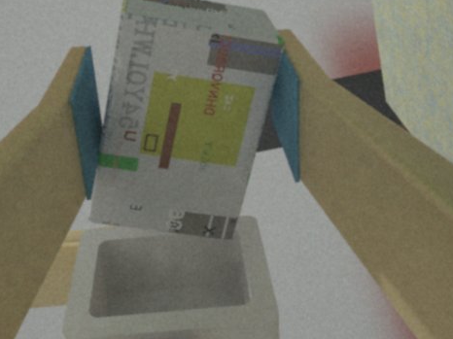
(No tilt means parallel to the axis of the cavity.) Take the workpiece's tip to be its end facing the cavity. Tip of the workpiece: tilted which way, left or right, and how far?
15° to the left

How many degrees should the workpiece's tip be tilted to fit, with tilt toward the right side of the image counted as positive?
15°

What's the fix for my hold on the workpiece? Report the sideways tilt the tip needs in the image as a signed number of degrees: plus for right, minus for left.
15°

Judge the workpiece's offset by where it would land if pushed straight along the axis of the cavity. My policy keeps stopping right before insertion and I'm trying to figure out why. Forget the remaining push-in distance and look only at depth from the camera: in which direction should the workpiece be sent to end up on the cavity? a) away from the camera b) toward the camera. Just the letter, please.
b

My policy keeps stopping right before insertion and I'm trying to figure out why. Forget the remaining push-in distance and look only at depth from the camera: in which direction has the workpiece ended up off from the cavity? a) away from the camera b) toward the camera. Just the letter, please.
a
